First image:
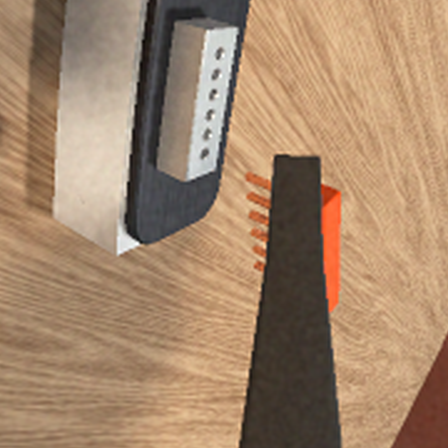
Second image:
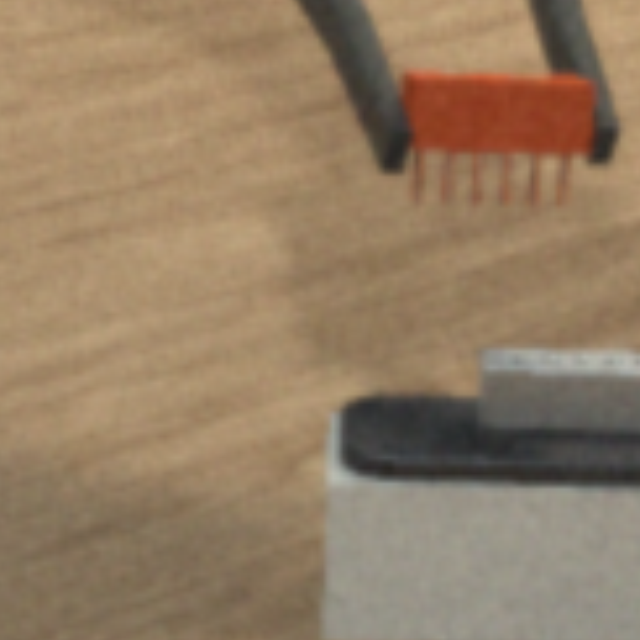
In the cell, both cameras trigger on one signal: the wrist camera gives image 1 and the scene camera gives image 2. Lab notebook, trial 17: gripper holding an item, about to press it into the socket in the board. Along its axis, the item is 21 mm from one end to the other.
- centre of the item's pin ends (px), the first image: (252, 222)
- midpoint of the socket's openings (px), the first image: (212, 105)
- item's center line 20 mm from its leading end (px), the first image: (328, 258)
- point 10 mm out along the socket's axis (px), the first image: (245, 118)
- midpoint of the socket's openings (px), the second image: (597, 361)
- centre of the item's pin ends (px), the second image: (489, 204)
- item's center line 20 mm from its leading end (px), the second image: (499, 82)
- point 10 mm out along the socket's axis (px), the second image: (600, 301)
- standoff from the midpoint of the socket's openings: 23 mm
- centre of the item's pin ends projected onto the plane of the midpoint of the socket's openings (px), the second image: (483, 340)
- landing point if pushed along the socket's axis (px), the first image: (173, 185)

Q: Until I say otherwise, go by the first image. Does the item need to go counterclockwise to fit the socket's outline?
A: No

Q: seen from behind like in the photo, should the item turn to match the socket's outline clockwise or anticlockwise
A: clockwise

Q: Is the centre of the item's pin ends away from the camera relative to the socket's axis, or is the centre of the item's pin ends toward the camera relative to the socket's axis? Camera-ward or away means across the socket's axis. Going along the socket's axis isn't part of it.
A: toward

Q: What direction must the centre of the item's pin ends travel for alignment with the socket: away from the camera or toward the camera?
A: away

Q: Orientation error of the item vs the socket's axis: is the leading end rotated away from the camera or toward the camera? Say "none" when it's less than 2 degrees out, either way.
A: away

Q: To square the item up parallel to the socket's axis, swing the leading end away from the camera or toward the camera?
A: toward

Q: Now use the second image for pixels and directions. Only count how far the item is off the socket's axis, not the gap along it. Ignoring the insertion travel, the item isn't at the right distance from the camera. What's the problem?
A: It's too far from the camera.

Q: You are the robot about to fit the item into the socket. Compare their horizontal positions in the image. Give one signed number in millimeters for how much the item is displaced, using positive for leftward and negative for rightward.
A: +19 mm

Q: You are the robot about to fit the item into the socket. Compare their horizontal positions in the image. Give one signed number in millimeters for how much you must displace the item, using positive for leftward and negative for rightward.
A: -19 mm
